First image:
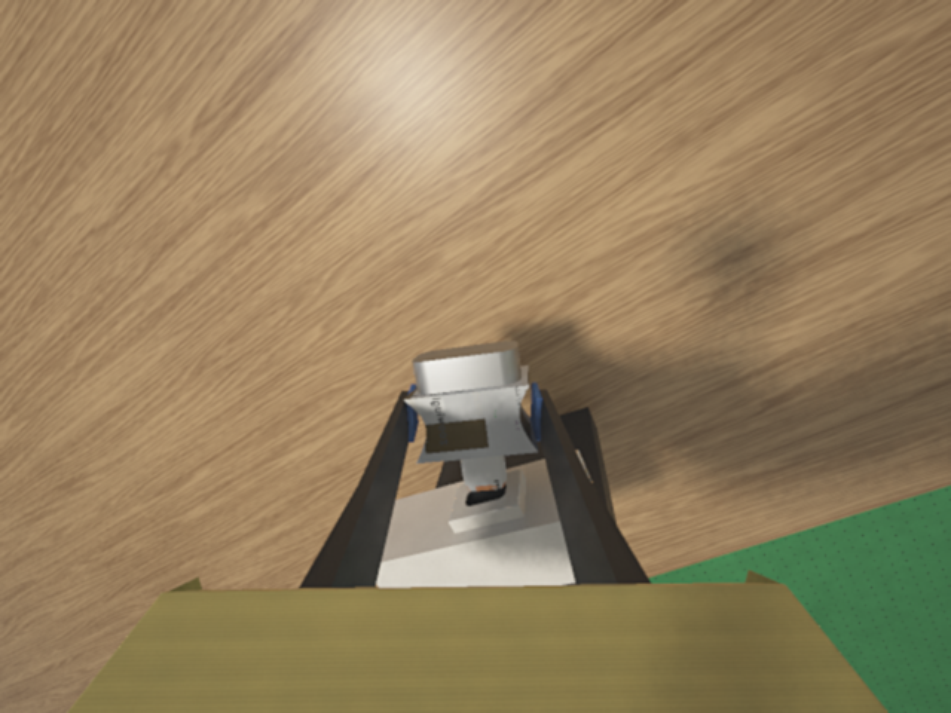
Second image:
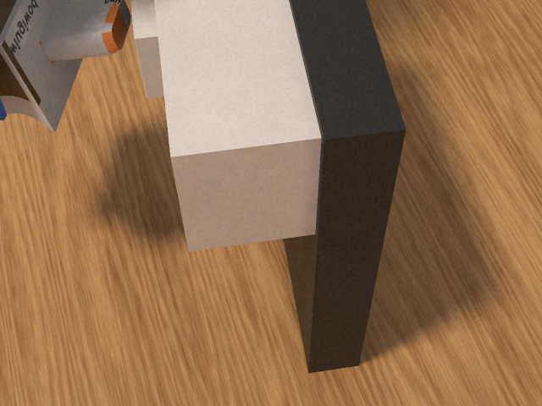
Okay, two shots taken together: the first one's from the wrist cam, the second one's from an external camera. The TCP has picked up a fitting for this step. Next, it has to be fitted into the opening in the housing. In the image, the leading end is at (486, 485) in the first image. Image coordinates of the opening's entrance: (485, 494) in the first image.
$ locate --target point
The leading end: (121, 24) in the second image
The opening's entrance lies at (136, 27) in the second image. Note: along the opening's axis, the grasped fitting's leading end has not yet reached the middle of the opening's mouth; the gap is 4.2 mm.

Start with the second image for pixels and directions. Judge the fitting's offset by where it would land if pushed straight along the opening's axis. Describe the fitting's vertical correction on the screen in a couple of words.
Move it down

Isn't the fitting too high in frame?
Yes
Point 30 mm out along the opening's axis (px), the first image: (457, 442)

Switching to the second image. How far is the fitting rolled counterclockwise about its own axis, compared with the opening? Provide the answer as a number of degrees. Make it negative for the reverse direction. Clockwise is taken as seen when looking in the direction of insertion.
5
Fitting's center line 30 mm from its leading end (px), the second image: (27, 34)
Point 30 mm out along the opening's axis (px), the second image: (30, 40)

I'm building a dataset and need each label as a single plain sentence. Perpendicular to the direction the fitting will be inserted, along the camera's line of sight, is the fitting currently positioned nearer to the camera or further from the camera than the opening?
It is positioned further from the camera.

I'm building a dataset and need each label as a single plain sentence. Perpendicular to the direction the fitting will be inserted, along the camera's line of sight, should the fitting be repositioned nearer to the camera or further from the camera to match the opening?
It should be repositioned nearer to the camera.

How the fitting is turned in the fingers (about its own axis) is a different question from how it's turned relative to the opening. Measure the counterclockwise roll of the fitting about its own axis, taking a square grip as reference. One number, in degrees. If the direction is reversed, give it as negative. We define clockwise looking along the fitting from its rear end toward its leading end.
-6
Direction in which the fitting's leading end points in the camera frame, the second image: [0.97, -0.05, -0.24]
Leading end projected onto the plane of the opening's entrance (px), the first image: (490, 492)
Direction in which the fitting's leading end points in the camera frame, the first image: [0.15, 0.97, 0.19]

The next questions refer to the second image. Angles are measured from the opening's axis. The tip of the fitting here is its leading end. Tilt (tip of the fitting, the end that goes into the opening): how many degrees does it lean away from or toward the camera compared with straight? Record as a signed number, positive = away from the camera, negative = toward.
-19°

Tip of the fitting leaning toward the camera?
Yes
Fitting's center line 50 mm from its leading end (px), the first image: (469, 378)
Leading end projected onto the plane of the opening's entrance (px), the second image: (136, 22)

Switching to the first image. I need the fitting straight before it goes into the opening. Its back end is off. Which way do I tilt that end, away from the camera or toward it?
Toward the camera.

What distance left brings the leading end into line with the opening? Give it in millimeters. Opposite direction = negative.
2
